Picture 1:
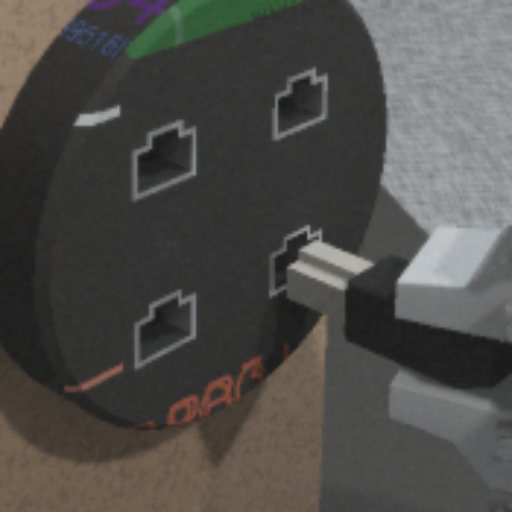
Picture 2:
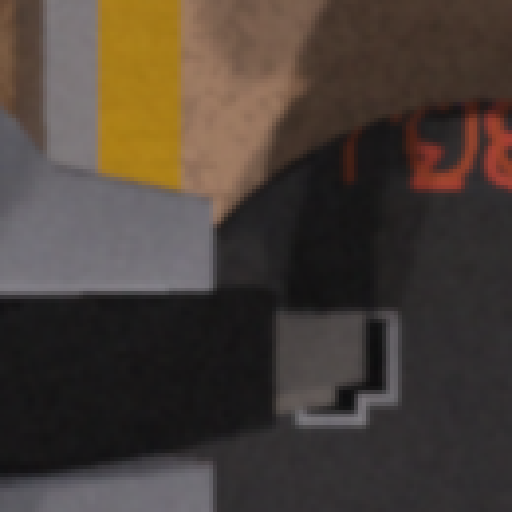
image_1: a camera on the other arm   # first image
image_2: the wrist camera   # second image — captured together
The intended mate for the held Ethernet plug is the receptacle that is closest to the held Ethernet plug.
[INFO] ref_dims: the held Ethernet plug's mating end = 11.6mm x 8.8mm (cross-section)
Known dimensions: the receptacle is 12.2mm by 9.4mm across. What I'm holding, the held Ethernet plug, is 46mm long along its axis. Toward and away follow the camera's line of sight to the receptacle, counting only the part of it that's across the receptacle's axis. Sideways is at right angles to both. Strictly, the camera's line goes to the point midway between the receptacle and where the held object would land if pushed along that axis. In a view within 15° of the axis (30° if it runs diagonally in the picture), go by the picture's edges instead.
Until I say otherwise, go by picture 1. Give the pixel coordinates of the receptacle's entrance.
[295, 262]
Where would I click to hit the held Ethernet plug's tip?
[306, 270]
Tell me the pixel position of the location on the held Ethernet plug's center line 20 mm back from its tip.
[388, 305]
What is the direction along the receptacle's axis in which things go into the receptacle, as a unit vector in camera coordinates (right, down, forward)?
[-0.80, -0.26, 0.54]
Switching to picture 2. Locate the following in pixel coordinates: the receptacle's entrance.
[331, 356]
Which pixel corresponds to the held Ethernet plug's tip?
[313, 346]
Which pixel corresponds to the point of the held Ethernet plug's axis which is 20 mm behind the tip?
[169, 362]
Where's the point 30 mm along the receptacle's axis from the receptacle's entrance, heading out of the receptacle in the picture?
[119, 380]
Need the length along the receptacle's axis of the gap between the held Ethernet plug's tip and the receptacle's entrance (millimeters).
2.1
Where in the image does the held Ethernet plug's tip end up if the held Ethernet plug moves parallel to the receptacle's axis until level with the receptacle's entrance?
[325, 345]
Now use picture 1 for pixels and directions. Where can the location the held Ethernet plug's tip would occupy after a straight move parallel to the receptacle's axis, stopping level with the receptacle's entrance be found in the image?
[298, 266]
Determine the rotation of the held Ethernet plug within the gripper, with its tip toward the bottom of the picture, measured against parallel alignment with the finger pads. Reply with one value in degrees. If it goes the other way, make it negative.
+1
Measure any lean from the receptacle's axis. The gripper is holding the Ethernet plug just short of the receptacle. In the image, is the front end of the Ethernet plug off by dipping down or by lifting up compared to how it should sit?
down
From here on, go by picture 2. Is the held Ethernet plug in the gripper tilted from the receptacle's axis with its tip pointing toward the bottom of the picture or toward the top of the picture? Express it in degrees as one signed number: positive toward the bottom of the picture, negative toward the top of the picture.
0
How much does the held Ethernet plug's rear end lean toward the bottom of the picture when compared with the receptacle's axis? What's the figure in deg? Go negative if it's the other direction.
0
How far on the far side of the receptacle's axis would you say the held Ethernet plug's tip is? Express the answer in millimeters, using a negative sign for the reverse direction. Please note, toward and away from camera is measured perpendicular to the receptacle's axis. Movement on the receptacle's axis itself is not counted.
+0.5
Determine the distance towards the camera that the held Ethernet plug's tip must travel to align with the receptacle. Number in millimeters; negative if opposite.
+0.5
